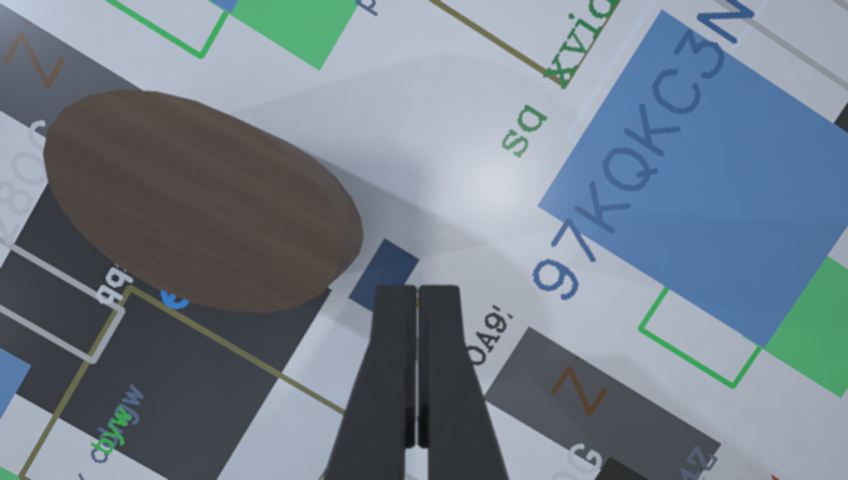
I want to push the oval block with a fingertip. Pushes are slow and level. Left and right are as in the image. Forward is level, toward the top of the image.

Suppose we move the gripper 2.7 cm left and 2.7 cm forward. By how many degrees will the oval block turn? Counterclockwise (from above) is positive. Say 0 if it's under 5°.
17

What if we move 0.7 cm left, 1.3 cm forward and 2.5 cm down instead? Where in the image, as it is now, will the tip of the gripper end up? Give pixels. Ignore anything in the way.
(395, 244)

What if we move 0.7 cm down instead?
(417, 302)
